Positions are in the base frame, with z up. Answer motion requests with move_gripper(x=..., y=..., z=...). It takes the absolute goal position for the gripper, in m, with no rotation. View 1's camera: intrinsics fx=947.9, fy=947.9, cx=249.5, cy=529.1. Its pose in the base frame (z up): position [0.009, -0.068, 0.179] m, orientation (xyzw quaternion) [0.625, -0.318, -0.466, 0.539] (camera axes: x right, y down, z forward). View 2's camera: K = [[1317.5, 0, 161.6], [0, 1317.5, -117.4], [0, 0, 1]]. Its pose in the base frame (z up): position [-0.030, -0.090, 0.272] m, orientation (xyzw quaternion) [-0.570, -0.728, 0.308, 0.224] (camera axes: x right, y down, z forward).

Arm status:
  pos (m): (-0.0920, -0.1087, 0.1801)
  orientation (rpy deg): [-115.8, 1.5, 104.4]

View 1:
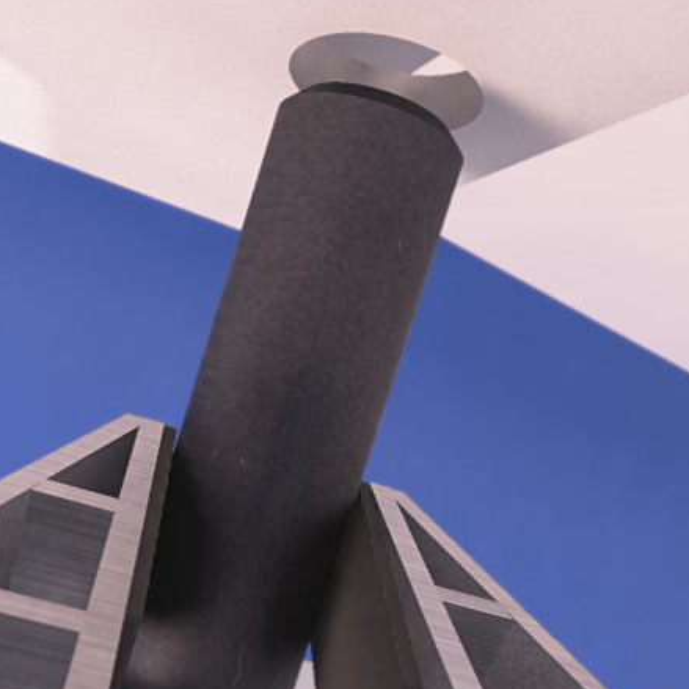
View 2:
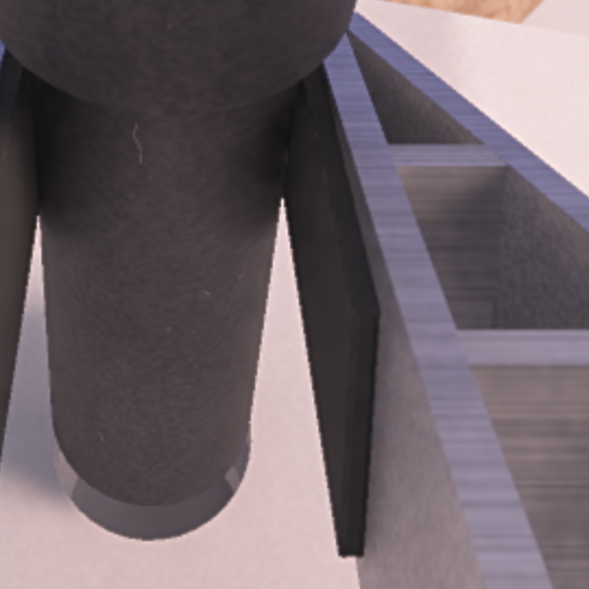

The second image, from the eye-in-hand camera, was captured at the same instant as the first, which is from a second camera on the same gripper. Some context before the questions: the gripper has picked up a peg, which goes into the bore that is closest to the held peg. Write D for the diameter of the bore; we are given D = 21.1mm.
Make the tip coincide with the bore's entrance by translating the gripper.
move_gripper(x=-0.0912, y=-0.1085, z=0.1769)
